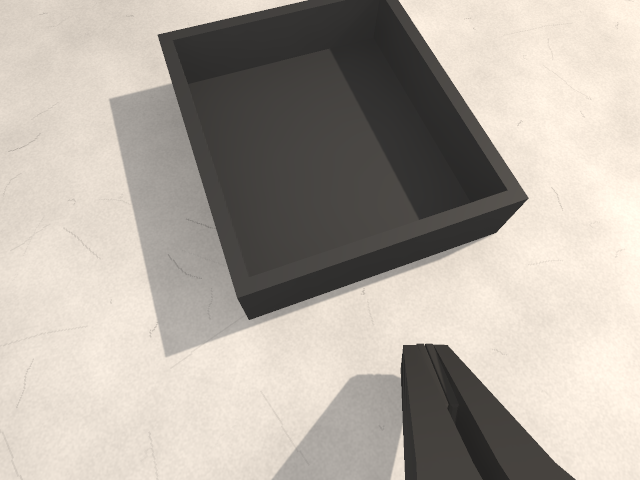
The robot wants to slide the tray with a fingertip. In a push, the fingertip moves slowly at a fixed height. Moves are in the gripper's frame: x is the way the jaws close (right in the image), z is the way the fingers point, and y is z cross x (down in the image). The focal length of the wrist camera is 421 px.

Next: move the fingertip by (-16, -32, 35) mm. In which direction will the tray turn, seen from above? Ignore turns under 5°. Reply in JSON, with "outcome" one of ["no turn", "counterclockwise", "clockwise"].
{"outcome": "no turn"}
